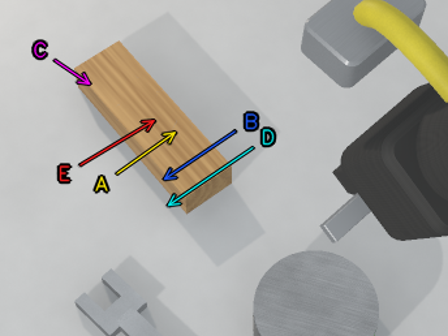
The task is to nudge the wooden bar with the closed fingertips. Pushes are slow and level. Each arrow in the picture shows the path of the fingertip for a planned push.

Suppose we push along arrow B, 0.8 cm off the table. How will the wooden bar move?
It slides, and turns clockwise by about 30° (seen from above).
